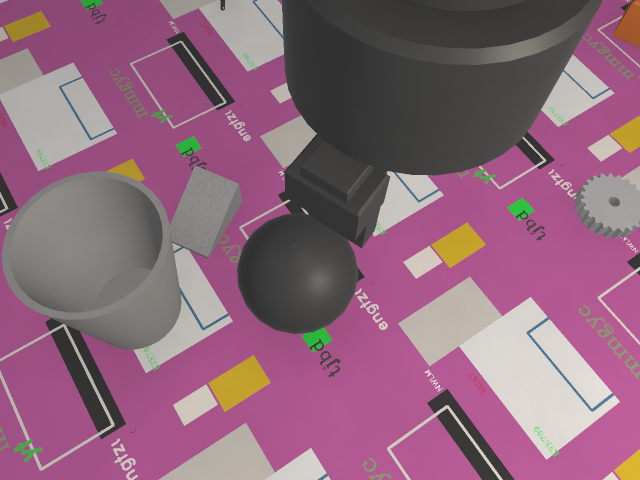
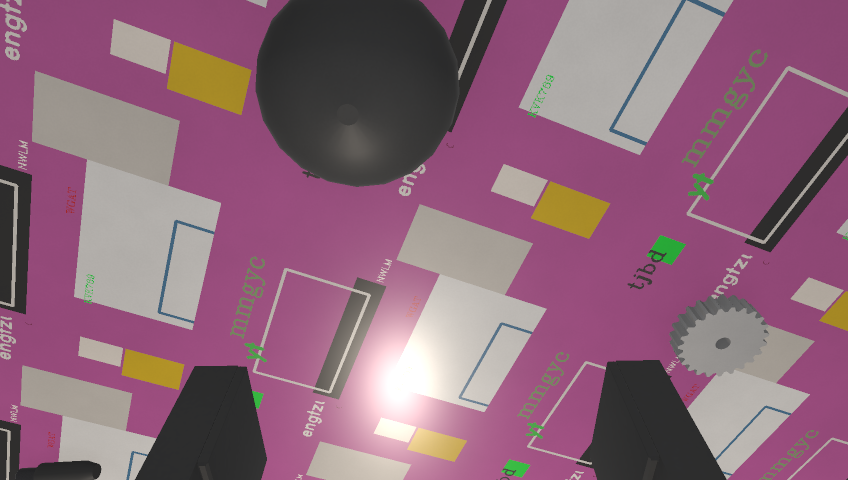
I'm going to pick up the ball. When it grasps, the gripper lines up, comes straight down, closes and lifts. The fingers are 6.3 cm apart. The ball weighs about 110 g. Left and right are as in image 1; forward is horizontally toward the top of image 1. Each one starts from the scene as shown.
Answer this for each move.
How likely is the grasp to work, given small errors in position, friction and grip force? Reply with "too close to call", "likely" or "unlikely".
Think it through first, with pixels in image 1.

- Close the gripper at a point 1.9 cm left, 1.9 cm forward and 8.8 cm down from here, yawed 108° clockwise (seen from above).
Open fingertips: (298, 178) and (370, 260)
Their height above the table: 6.7 cm
Way in: clear.
Between the pads: nothing. They close 0.2 cm short of it.
Answer: unlikely

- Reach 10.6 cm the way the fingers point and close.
Open fingertips: (335, 307) and (396, 222)
Their height above the table: 4.9 cm
Way in: a finger hits the ball at (317, 288).
Answer: unlikely
